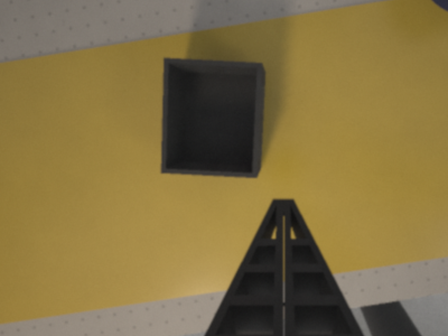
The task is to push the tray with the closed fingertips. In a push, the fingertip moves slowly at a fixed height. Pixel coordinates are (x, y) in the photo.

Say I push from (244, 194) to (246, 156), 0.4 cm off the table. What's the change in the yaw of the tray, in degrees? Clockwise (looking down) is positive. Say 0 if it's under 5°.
-8
